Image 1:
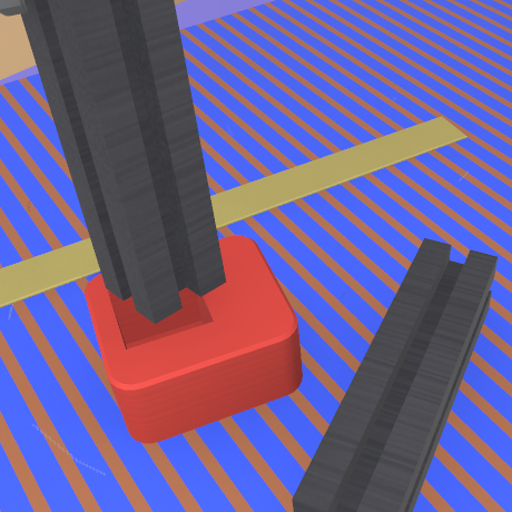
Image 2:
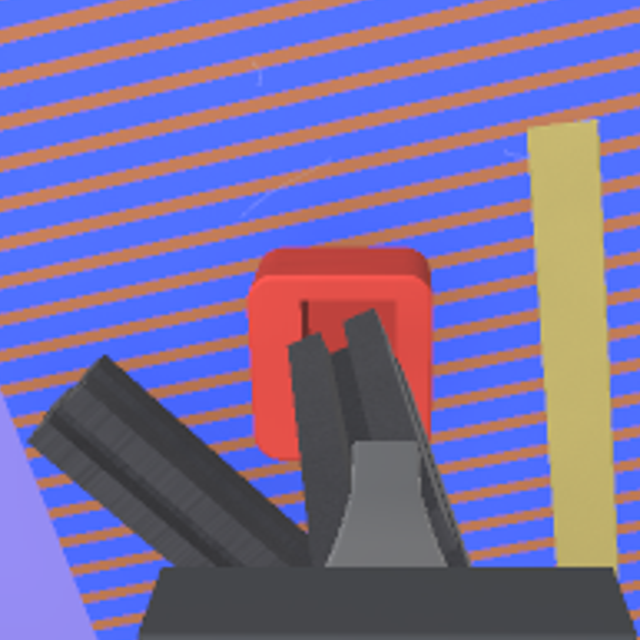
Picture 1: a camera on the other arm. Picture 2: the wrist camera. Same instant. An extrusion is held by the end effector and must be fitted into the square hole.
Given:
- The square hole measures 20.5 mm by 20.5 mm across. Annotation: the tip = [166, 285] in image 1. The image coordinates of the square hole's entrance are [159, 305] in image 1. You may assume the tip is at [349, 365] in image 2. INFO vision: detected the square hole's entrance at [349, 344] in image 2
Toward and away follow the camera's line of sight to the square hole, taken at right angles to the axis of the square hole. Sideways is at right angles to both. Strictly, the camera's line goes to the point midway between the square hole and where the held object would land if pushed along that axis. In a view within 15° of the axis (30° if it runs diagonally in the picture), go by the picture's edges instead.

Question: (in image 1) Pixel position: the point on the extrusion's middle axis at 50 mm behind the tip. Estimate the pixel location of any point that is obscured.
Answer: [115, 81]

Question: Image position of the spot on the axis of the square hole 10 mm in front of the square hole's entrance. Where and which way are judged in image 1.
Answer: [151, 275]

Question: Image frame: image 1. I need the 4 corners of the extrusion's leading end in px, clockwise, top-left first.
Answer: [105, 288], [175, 250], [226, 282], [155, 324]

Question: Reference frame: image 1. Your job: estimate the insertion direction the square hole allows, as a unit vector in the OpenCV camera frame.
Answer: [0.00, 0.71, 0.70]

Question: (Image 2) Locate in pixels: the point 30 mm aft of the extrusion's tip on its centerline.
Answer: [364, 428]

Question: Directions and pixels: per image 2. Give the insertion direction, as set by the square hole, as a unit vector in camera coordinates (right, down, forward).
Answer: [0.03, -0.38, 0.92]

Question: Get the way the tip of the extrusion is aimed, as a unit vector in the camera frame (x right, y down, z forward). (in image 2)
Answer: [-0.10, -0.39, 0.91]

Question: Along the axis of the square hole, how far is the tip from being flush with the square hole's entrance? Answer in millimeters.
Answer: 5.6 mm

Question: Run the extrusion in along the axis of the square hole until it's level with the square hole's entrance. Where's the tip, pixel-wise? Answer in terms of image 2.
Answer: [350, 356]

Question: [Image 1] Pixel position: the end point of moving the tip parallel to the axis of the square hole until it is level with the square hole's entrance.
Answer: [170, 301]

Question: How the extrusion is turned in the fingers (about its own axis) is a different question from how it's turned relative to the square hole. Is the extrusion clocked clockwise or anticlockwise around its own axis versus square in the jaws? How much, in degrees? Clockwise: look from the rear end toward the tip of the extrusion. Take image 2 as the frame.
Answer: Anticlockwise, 22°

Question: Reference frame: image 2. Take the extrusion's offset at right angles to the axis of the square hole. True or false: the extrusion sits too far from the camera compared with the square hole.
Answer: True

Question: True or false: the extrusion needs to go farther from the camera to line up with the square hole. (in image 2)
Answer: False

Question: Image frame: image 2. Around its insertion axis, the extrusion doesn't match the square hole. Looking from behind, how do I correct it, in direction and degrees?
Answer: Clockwise by 22°

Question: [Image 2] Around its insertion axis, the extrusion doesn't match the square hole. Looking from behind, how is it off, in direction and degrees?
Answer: Counter-clockwise by 22°

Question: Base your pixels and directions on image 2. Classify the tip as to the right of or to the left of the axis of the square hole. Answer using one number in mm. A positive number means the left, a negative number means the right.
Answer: -0.6

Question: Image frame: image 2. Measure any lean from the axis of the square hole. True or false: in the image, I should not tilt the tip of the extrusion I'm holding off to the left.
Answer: True

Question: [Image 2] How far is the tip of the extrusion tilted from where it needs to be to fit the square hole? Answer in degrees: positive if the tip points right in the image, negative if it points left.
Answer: -8°
